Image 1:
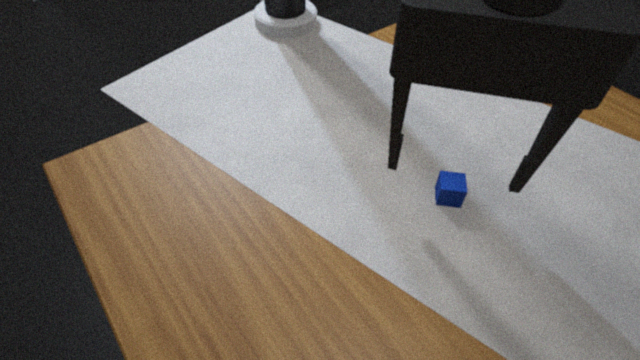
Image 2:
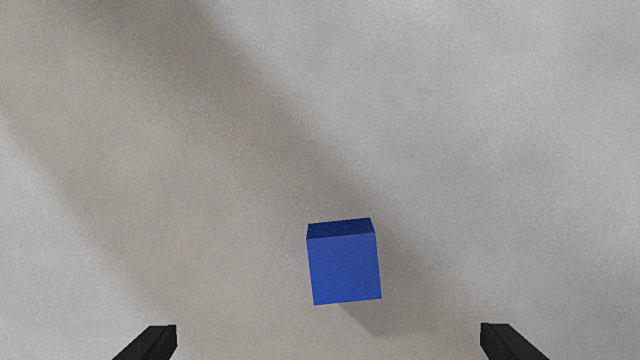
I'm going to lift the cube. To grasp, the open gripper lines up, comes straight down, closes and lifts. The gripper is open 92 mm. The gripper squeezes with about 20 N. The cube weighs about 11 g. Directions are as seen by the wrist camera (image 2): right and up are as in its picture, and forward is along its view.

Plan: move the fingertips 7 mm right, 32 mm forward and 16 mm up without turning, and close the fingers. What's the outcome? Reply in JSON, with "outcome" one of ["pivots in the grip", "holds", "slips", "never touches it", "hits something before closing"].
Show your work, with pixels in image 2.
Open fingertips: [219, 266] and [474, 265]
Their height above the table: 7 mm
Way in: clear.
The fingers overlap it by 16 mm from their tips.
Width at the pads: 23 mm
Once gripped, the pads press on it about 5° from head-on.
Weight: about 11 g
Center of mass: [343, 259], 4 mm horizontally from the middle of where it's gripped
The pads can hold that.
Answer: {"outcome": "holds"}
